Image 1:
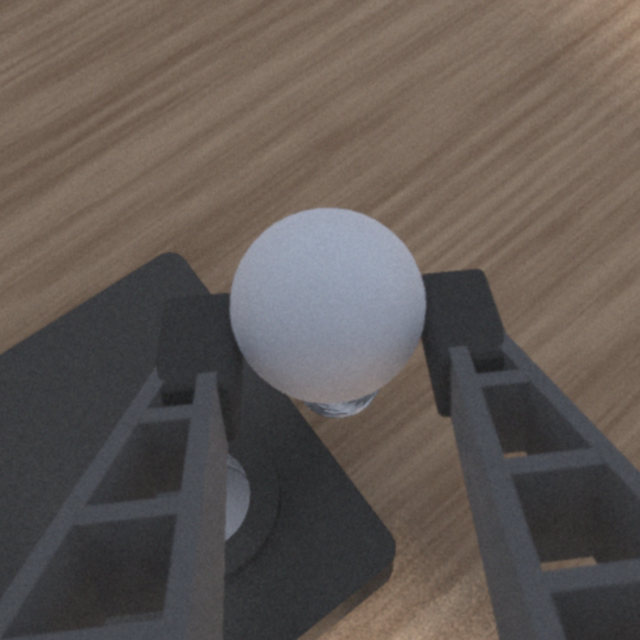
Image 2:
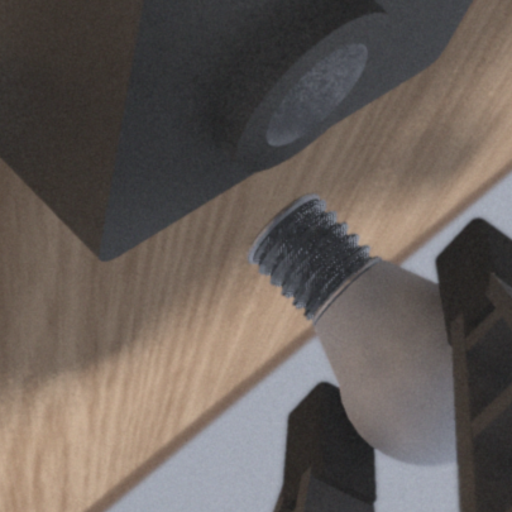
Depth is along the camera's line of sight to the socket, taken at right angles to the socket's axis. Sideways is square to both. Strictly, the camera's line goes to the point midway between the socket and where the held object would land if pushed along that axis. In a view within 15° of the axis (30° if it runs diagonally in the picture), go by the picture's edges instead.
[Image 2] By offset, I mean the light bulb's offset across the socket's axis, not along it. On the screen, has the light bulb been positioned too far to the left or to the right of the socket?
It has been positioned too far to the left.

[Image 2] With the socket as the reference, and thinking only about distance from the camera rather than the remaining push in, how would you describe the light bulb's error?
Further from the camera than the target

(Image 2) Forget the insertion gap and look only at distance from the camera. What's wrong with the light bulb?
Too far from the camera.
